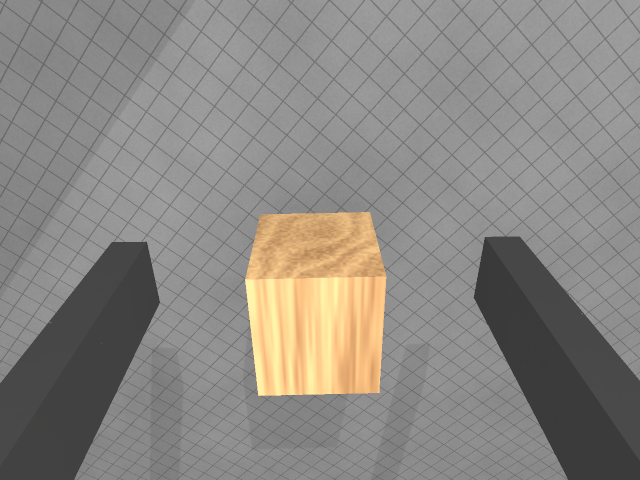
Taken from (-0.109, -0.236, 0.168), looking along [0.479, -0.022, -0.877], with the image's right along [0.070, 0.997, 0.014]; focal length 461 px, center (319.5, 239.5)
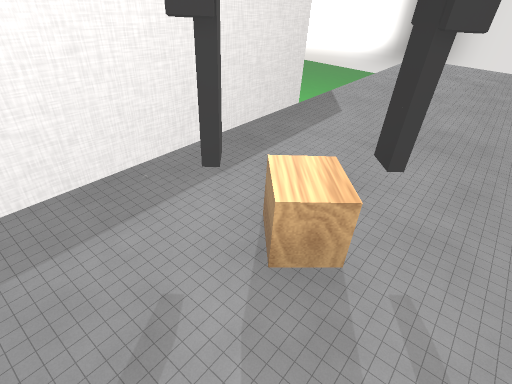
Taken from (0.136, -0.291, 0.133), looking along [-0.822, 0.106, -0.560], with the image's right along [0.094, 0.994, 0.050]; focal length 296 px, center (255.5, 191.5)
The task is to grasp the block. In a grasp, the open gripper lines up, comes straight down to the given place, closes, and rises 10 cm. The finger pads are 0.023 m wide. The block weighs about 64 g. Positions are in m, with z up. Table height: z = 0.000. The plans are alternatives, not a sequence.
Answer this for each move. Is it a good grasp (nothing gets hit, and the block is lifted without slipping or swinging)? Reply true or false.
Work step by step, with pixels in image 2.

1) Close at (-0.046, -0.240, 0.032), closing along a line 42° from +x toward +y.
Open fingertips: (244, 141) and (363, 195)
Their height above the table: 0.032 m
Way in: clear.
The fingers overlap it by 0.016 m from their tips.
They meet a corner or a slope.
That's too steep for friction to hold.
Answer: false

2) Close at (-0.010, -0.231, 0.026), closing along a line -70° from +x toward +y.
Open fingertips: (245, 220) and (382, 184)
Their height above the table: 0.026 m
Way in: clear.
The fingers overlap it by 0.022 m from their tips.
Width at the pads: 0.051 m
Once gripped, the pads press on it about 10° from head-on.
Weight: about 64 g
Center of mass: (303, 209), 0.001 m horizontally from the middle of where it's gripped
The pads can hold that.
Answer: true

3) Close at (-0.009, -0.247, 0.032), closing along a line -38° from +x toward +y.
Open fingertips: (251, 244) and (328, 162)
Their height above the table: 0.032 m
Way in: clear.
The fingers overlap it by 0.016 m from their tips.
Width at the pads: 0.066 m
Once gripped, the pads press on it head-on.
Weight: about 64 g
Center of mass: (303, 209), 0.005 m horizontally from the middle of where it's gripped
The pads can hold that.
Answer: true

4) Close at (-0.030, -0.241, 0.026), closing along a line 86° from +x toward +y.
Open fingertips: (221, 180) and (373, 184)
Their height above the table: 0.026 m
Way in: clear.
The fingers overlap it by 0.021 m from their tips.
Width at the pads: 0.043 m
Once gripped, the pads press on it head-on.
Weight: about 64 g
Center of mass: (303, 209), 0.023 m horizontally from the middle of where it's gripped
The pads can hold that.
Answer: true

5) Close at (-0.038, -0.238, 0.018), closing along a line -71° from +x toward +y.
Open fingertips: (230, 200) and (355, 173)
Their height above the table: 0.018 m
Way in: clear.
The fingers overlap it by 0.029 m from their tips.
They meet a corner or a slope.
That's too steep for friction to hold.
Answer: false

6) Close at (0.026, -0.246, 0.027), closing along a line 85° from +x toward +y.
Open fingertips: (211, 237) and (409, 243)
Their height above the table: 0.027 m
Way in: clear.
The fingers overlap it by 0.021 m from their tips.
Width at the pads: 0.043 m
Once gripped, the pads press on it head-on.
Weight: about 64 g
Center of mass: (303, 209), 0.024 m horizontally from the middle of where it's gripped
The pads can hold that.
Answer: true

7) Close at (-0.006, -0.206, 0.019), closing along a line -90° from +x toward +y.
Open fingertips: (277, 213) and (434, 211)
Their height above the table: 0.019 m
Way in: a finger hits the block at (272, 185).
Answer: false

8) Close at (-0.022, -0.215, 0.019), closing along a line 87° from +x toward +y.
Open fingertips: (260, 196) and (410, 198)
Their height above the table: 0.019 m
Way in: clear.
The fingers overlap it by 0.028 m from their tips.
Width at the pads: 0.047 m
Once gripped, the pads press on it about 5° from head-on.
Weight: about 64 g
Center of mass: (303, 209), 0.020 m horizontally from the middle of where it's gripped
The pads can hold that.
Answer: true
